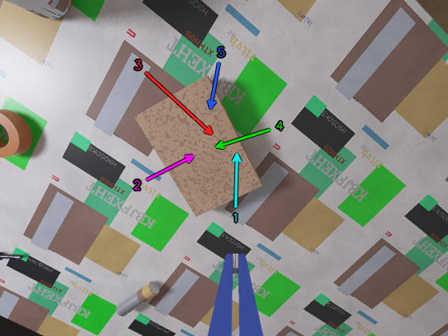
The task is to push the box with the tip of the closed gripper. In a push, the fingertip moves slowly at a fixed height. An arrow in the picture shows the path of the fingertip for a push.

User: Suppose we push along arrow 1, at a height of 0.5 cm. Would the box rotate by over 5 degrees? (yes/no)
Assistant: yes
